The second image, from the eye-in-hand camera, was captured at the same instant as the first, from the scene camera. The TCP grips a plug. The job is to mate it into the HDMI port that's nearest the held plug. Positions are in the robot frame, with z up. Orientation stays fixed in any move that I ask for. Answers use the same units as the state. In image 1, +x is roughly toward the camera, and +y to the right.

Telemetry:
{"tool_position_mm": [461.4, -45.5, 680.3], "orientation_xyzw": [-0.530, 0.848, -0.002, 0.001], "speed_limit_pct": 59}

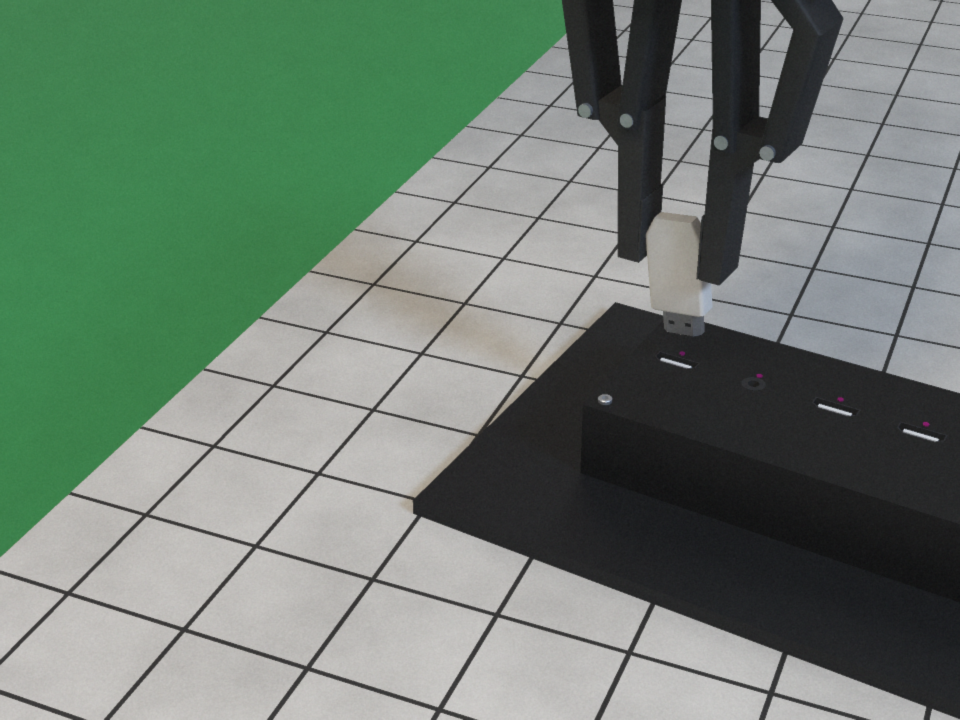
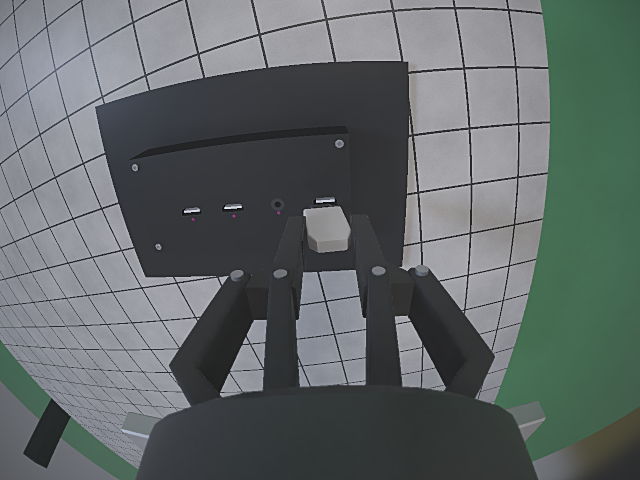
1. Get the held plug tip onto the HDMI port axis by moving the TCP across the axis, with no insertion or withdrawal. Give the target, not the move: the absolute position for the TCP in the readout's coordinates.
[458.3, -47.0, 680.3]

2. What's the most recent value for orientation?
[-0.530, 0.848, -0.002, 0.001]
